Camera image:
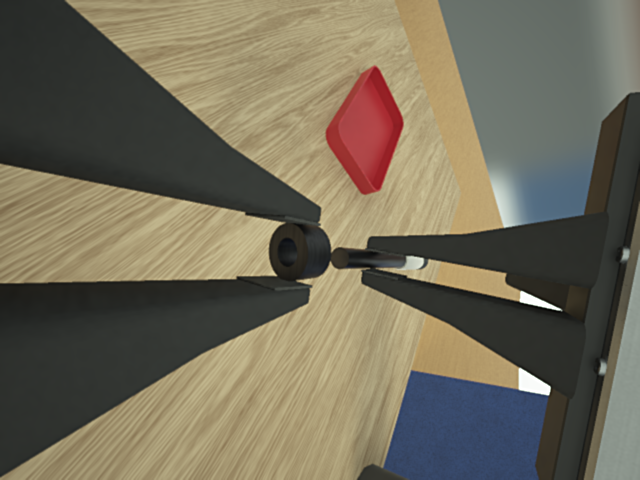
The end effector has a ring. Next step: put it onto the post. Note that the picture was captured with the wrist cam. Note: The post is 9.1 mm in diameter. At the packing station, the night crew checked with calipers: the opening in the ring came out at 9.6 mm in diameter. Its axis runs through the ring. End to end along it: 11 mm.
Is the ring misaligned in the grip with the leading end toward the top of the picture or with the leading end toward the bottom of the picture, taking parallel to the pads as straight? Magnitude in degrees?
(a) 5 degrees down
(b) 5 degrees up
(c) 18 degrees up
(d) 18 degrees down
b
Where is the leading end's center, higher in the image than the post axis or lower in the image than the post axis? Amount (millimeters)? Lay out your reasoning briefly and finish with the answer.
Leading end at [311, 251], post at [339, 258]
Gap along the axis ≈ 18.6 mm
Pushed straight on, it lands at [340, 252]
Its miss has a component of 5.4 px toward the top of the picture
Scale that way ≈ 2.47 px/mm
Offset = 5.4 / 2.47 = 2.2 mm
So: 2.2 mm higher
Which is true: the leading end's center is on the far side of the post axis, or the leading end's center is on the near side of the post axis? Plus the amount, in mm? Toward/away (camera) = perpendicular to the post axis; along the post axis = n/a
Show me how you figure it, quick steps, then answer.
Leading end at [311, 251], post at [339, 258]
Gap along the axis ≈ 18.6 mm
Pushed straight on, it lands at [340, 252]
Its miss has a component of 0.9 px to the near side
Scale that way ≈ 2.05 px/mm
Offset = 0.9 / 2.05 = 0.4 mm
So: 0.4 mm to the near side
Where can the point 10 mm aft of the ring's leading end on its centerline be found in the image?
[290, 252]
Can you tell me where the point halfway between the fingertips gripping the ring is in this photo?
[296, 252]
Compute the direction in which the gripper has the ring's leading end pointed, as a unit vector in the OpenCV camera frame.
[0.66, 0.00, 0.75]
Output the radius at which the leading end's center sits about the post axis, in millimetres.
2.2
